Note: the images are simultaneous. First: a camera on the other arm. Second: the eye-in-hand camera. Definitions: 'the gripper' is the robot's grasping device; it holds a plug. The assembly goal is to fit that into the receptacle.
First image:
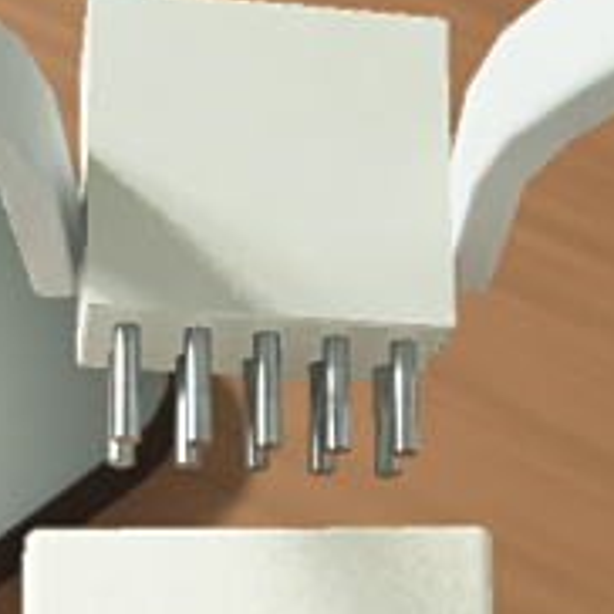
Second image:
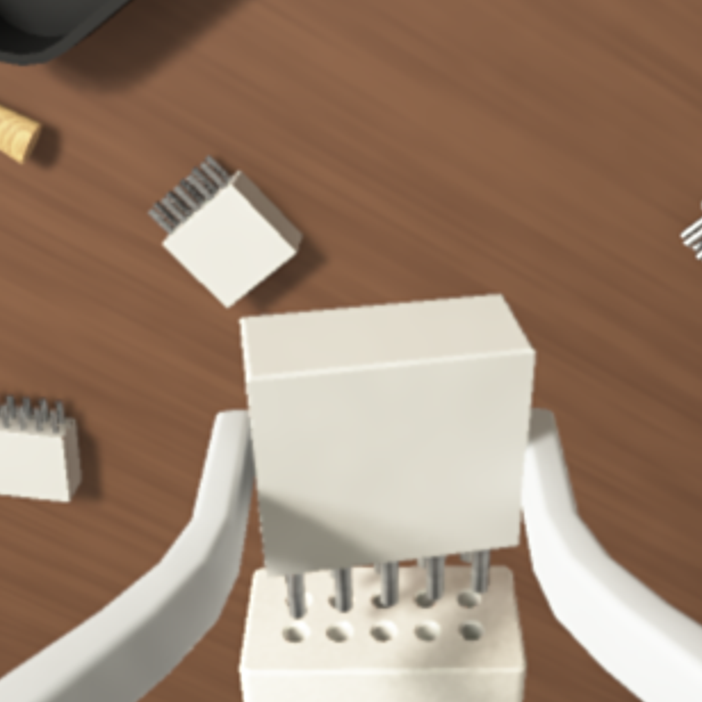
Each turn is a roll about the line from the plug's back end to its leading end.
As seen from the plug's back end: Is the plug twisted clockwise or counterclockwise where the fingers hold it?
counterclockwise
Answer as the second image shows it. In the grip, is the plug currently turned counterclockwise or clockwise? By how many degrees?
counterclockwise, 10°
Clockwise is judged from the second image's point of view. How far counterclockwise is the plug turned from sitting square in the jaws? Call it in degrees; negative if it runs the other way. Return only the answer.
10
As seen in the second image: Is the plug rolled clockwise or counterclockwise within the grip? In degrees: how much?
counterclockwise, 10°
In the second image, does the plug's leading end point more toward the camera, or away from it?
away
